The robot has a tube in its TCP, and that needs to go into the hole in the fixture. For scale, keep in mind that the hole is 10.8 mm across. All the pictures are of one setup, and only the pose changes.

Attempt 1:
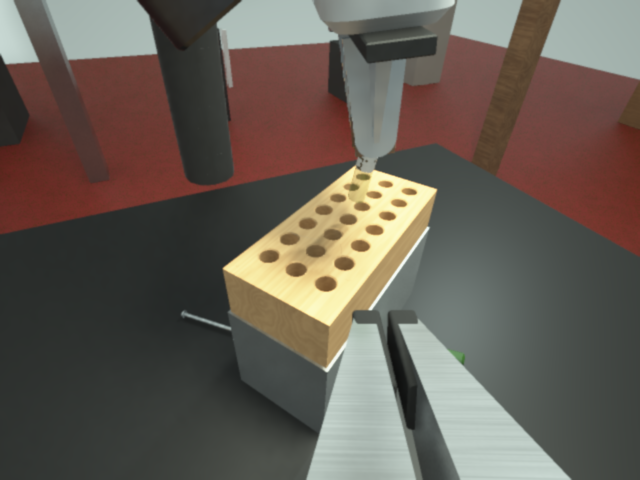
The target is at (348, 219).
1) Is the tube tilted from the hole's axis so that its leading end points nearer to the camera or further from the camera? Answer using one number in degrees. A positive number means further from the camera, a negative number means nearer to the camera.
-2

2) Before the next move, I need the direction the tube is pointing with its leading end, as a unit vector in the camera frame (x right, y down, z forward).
[-0.18, 0.78, 0.60]

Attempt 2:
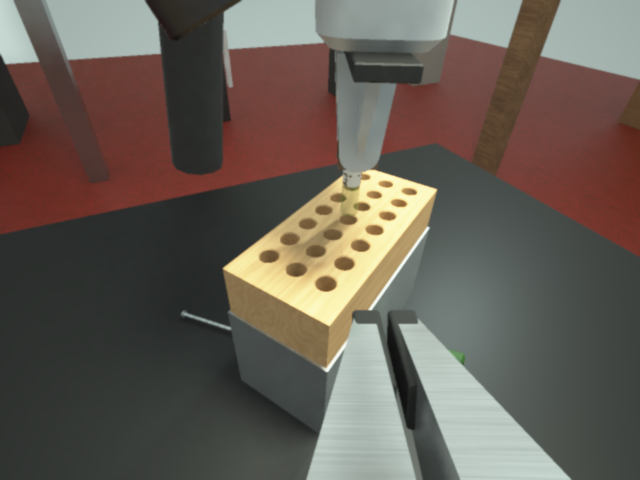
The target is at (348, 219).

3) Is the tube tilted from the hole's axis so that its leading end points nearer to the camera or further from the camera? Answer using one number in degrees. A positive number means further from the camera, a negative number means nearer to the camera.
0

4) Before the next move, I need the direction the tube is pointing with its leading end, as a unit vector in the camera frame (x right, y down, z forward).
[-0.03, 0.78, 0.62]

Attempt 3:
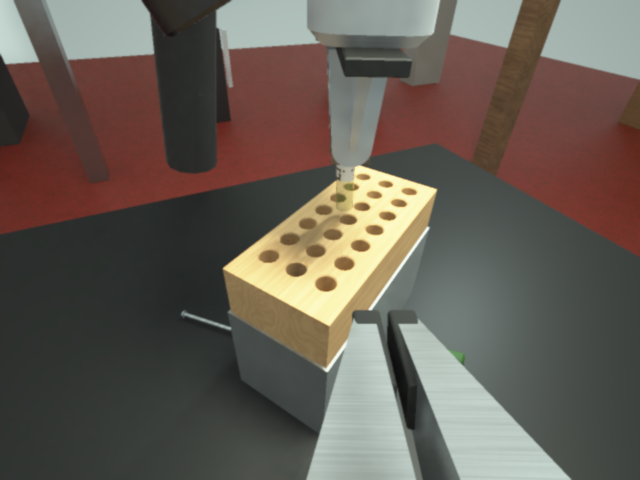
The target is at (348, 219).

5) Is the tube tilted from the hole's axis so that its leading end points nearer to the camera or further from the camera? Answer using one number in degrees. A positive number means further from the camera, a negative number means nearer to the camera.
-2

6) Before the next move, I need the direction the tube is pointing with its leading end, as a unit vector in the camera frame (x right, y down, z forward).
[0.01, 0.80, 0.60]

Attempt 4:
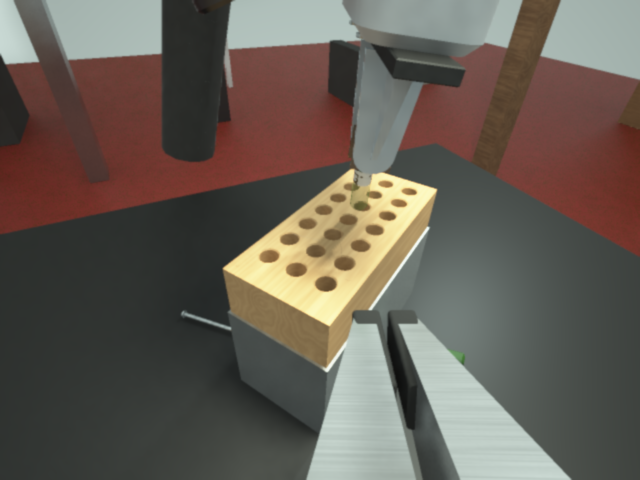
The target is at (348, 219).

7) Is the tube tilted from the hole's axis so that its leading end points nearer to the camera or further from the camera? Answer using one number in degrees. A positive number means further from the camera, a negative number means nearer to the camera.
13

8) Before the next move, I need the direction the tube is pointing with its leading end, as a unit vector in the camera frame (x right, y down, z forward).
[-0.02, 0.62, 0.79]

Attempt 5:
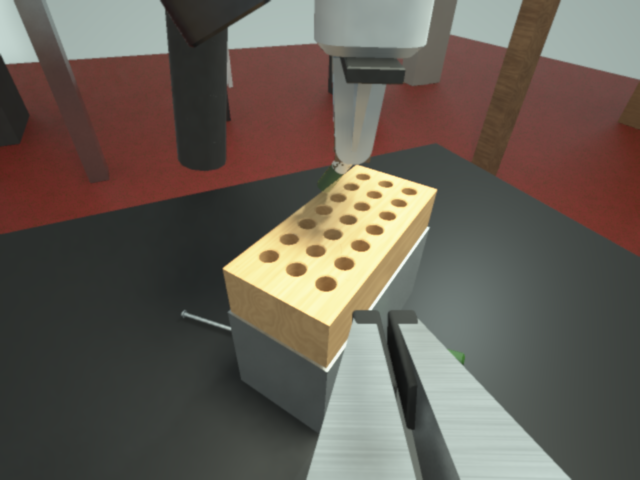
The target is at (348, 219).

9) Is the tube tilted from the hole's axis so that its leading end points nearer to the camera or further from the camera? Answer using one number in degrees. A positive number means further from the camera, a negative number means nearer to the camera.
14

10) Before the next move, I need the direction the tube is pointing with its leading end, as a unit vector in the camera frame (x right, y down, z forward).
[-0.48, 0.51, 0.71]

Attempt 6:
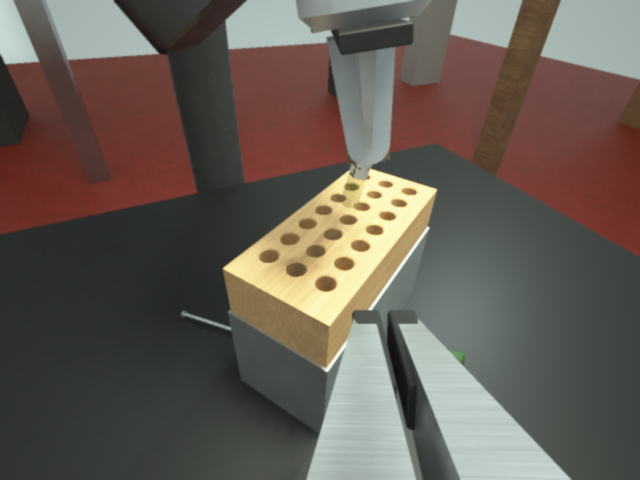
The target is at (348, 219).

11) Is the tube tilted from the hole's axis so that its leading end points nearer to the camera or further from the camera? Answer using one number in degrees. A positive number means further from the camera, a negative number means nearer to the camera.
3

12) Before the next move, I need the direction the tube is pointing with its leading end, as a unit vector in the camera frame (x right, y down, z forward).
[-0.21, 0.72, 0.67]
